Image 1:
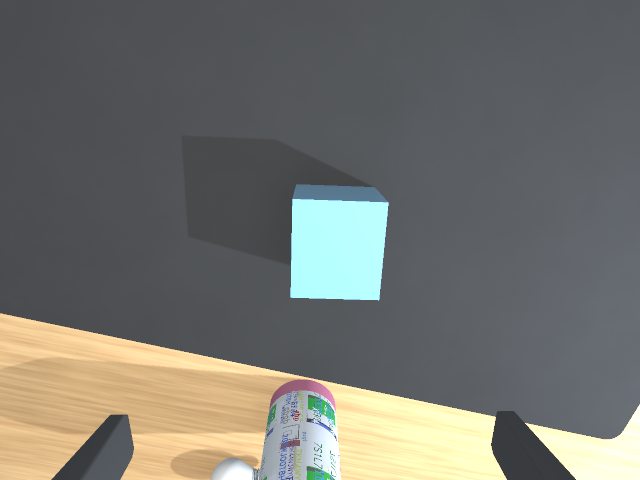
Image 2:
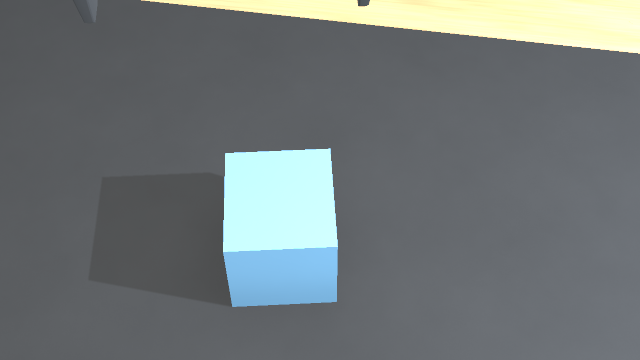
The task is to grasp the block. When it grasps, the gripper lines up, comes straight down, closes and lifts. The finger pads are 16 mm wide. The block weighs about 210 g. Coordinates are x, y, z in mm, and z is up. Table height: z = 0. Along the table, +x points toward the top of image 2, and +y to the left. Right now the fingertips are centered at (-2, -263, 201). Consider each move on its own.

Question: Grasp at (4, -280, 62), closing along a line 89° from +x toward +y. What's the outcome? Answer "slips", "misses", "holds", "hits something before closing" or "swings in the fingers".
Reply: misses

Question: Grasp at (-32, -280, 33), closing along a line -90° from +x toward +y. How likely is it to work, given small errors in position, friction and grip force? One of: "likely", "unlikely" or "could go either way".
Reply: could go either way

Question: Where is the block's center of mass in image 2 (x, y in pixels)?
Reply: (281, 227)

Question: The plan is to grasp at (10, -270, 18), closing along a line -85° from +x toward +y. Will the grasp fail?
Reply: No

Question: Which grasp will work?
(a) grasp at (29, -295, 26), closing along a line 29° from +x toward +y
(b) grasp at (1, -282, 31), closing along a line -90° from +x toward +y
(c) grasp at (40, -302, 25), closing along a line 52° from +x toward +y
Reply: (b)

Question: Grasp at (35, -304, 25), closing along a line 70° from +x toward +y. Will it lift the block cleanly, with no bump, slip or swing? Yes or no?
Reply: No

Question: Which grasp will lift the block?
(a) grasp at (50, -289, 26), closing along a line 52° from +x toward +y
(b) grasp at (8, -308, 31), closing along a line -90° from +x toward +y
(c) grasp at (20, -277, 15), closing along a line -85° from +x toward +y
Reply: (c)

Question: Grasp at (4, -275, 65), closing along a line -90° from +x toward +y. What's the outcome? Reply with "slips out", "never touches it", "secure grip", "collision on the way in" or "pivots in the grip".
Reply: never touches it

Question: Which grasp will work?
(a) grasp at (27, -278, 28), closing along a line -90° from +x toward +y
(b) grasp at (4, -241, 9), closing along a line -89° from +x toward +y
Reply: (a)
